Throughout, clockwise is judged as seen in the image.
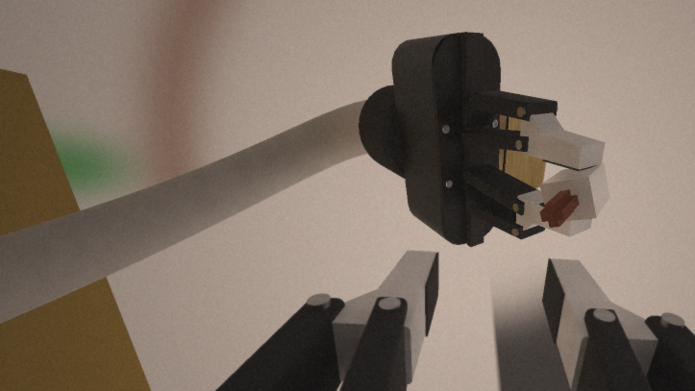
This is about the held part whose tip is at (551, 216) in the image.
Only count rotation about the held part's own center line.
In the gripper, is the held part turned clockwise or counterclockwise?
counterclockwise
